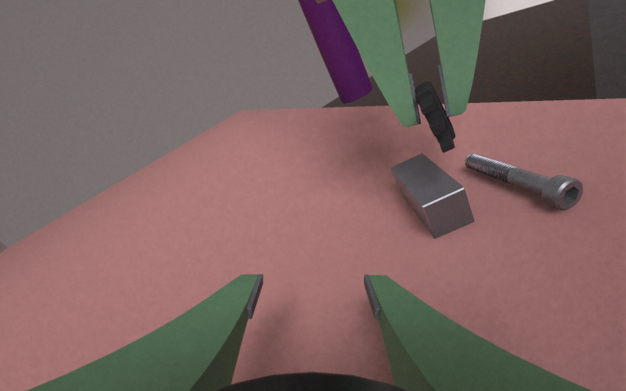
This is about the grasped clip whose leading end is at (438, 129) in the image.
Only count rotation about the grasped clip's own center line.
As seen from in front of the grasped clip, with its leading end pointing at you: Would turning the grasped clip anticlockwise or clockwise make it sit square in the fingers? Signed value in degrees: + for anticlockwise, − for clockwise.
-15
